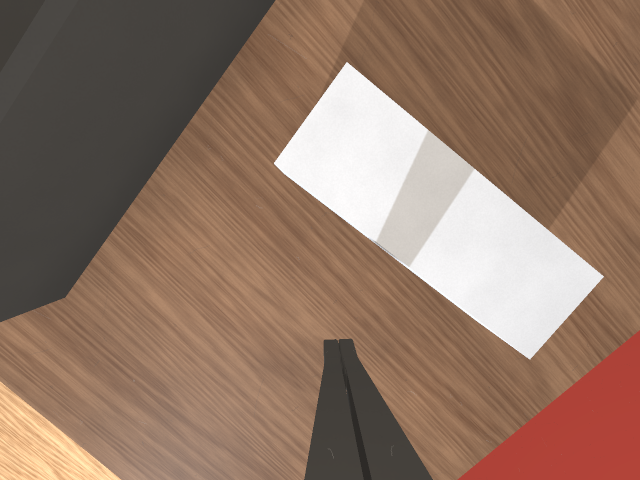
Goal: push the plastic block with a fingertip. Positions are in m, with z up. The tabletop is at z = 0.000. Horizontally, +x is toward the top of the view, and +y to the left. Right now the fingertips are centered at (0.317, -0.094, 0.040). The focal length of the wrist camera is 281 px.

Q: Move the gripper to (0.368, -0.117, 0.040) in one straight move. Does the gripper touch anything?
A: Yes
